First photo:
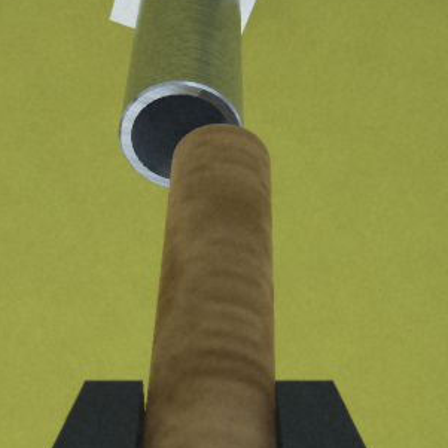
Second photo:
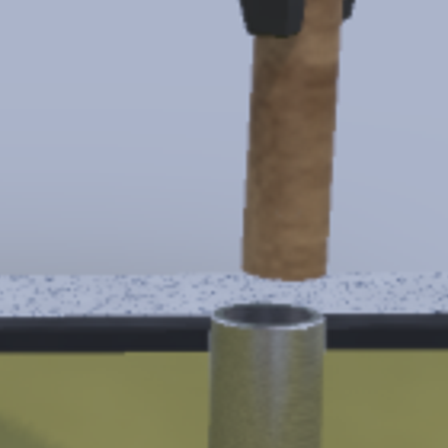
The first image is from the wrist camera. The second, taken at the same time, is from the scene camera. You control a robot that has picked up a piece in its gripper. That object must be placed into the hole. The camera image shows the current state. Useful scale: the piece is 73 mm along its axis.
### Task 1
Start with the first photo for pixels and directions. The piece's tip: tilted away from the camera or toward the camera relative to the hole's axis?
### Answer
toward

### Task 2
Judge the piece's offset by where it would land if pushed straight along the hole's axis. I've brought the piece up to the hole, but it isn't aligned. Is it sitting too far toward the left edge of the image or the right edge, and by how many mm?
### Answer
The right edge, 6.3 mm

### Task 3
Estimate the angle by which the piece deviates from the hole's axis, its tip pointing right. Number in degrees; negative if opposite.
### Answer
1

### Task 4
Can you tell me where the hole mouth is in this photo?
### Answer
(181, 139)

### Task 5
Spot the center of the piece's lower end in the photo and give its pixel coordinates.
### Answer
(221, 165)

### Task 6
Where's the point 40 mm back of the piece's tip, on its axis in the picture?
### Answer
(212, 373)

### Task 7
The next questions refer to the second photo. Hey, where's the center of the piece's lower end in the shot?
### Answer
(283, 270)

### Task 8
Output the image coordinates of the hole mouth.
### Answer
(267, 314)

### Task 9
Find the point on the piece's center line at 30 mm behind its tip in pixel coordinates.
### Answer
(293, 102)

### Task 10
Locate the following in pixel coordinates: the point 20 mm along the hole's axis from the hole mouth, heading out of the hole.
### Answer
(269, 201)

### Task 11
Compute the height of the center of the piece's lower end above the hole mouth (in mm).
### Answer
6.8 mm

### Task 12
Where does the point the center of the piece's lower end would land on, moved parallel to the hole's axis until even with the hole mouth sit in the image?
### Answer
(282, 307)

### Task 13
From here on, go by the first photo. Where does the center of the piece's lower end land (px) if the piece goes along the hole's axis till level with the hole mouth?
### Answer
(221, 140)

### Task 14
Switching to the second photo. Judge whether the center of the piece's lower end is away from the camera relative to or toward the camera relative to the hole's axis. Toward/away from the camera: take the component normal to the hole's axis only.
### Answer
away

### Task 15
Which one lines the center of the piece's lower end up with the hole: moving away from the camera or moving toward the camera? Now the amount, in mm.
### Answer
toward, 5.7 mm

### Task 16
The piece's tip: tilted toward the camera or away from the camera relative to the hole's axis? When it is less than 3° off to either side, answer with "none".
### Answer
none
